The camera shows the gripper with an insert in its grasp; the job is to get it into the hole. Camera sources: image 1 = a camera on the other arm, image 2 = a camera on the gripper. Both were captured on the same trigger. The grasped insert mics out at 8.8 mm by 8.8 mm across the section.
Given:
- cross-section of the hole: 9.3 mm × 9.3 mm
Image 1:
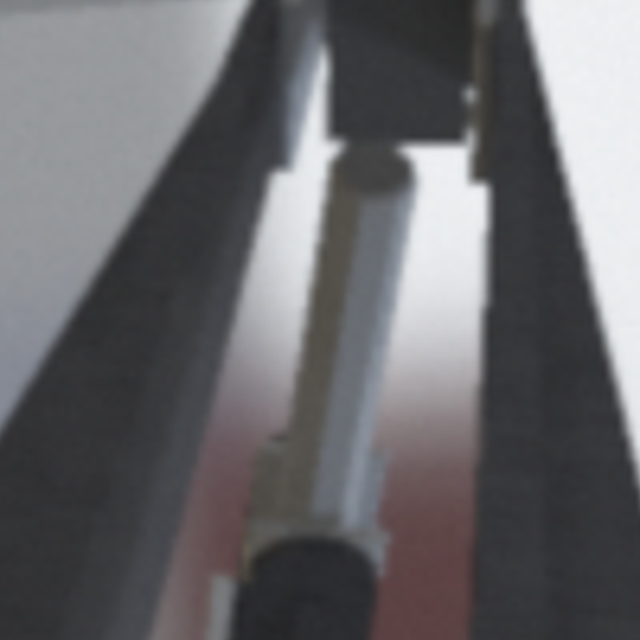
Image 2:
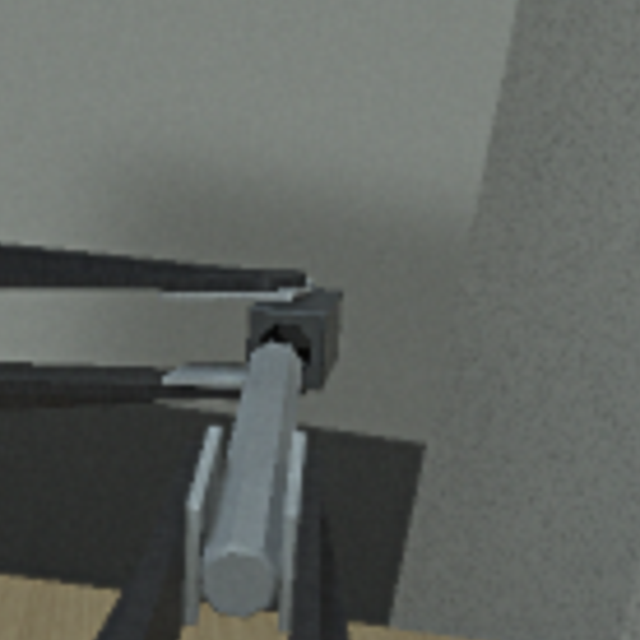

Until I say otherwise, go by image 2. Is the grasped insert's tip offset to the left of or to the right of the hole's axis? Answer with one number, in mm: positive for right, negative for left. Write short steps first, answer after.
Tip at (275, 367), hole at (284, 350)
Gap along the axis ≈ 6.9 mm
Pushed straight in, it lands at (280, 359)
Its miss has a component of 4.0 px left
Scale that way ≈ 5.69 px/mm
Offset = 4.0 / 5.69 = 0.7 mm
So: -0.7
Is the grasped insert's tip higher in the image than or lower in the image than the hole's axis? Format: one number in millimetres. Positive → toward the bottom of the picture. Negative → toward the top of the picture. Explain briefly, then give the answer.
Tip at (275, 367), hole at (284, 350)
Gap along the axis ≈ 6.9 mm
Pushed straight in, it lands at (280, 359)
Its miss has a component of 9.3 px toward the bottom of the picture
Scale that way ≈ 5.63 px/mm
Offset = 9.3 / 5.63 = 1.7 mm
So: 1.7
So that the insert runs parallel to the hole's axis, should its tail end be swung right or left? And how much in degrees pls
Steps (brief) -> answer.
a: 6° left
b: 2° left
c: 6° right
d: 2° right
Tip at (275, 367)
50 mm back along its center line: (255, 480)
If it were straight, that would be at (218, 446)
The difference has a component of 36.6 px right
At about 7.46 px/mm, that's 36.6 / 7.46 = 4.9 mm
Its tail end leans asin(4.9 / 50) = 6° that way, so its tip points left
So: a
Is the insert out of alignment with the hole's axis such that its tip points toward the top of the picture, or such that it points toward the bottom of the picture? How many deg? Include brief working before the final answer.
Tip at (275, 367)
50 mm back along its center line: (255, 480)
If it were straight, that would be at (218, 446)
The difference has a component of 32.9 px toward the bottom of the picture
At about 7.26 px/mm, that's 32.9 / 7.26 = 4.5 mm
Its tail end leans asin(4.5 / 50) = 5° that way, so its tip points toward the top of the picture
So: 5° up
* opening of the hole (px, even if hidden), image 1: (394, 106)
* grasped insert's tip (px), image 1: (374, 165)
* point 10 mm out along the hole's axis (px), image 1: (389, 187)
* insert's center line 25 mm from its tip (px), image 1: (345, 335)
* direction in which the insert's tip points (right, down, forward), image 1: [0.13, -0.82, -0.55]
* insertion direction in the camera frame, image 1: [0.04, -0.88, -0.47]
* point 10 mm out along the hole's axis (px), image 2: (276, 361)
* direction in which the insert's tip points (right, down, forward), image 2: [0.10, -0.33, 0.94]
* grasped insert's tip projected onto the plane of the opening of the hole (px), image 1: (377, 109)
